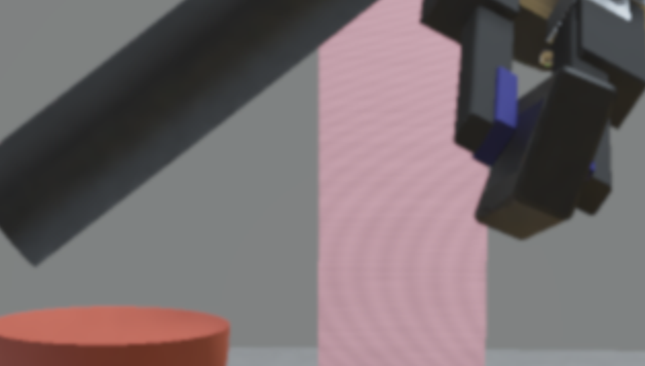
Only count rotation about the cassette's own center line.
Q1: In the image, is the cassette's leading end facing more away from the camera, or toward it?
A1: Toward
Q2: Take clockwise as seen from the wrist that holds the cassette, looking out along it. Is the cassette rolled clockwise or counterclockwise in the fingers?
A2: Clockwise
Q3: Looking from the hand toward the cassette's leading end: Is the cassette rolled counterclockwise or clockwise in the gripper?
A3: Clockwise
